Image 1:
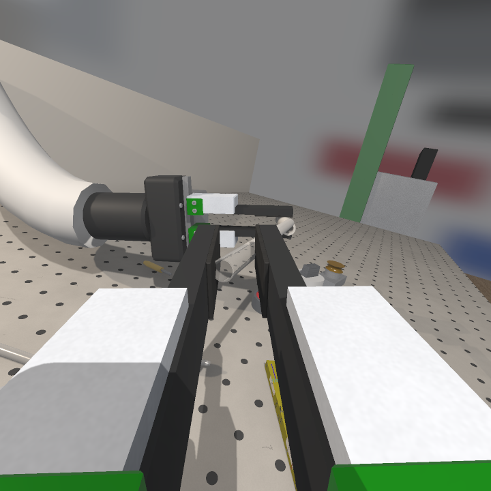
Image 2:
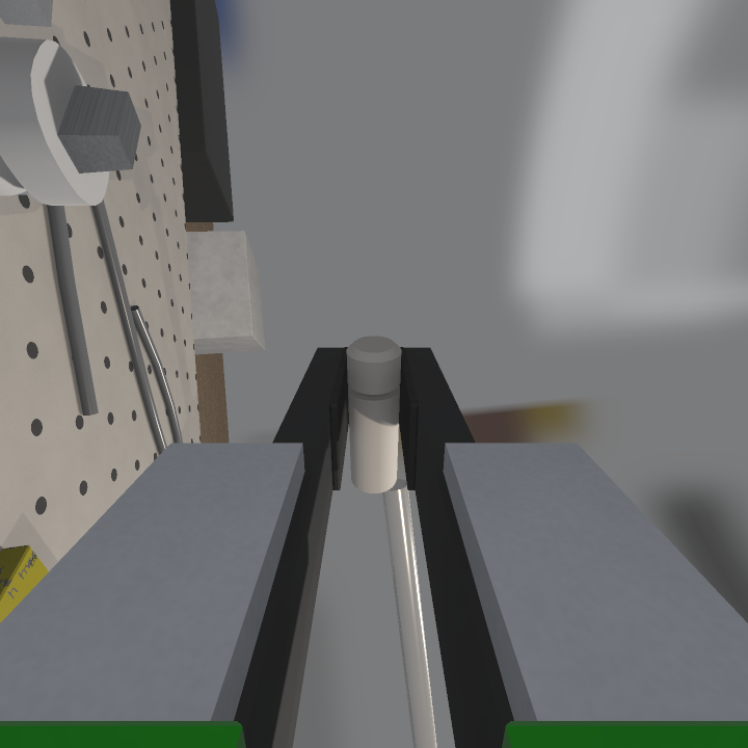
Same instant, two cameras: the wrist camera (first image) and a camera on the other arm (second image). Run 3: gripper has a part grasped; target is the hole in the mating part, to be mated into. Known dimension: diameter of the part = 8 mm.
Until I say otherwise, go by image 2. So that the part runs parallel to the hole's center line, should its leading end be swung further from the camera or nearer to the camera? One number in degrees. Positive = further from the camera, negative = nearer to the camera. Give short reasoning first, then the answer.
Leading end at [394, 484]
50 mm back along its center line: [411, 629]
If it were straight, that would be at [391, 587]
The difference has a component of 46.1 px nearer to the camera
At about 2.89 px/mm, that's 46.1 / 2.89 = 16.0 mm
Its back end leans asin(16.0 / 50) = 19° that way, so its leading end points further from the camera
Answer: -19
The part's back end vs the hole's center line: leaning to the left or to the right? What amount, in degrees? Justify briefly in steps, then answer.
Leading end at [394, 484]
50 mm back along its center line: [411, 629]
If it were straight, that would be at [391, 587]
The difference has a component of 18.8 px to the right
At about 2.93 px/mm, that's 18.8 / 2.93 = 6.4 mm
Its back end leans asin(6.4 / 50) = 7° that way, so its leading end points to the left
Answer: Right, 7 degrees
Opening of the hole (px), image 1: [288, 228]
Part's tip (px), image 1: [289, 222]
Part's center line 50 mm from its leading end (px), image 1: [280, 229]
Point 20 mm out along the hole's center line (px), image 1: [292, 234]
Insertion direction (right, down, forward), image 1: [-0.03, -0.31, 0.95]
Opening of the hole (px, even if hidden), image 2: [373, 476]
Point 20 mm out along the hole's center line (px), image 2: [373, 523]
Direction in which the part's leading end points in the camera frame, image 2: [-0.12, -0.98, -0.17]
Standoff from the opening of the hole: 3.2 mm
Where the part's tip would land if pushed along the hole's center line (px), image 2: [394, 476]
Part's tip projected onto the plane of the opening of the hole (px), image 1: [289, 222]
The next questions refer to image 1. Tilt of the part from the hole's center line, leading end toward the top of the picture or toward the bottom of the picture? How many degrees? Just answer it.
Down, 7 degrees
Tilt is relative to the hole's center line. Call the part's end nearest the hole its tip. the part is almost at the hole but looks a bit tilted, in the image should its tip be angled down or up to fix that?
its tip should be angled up.
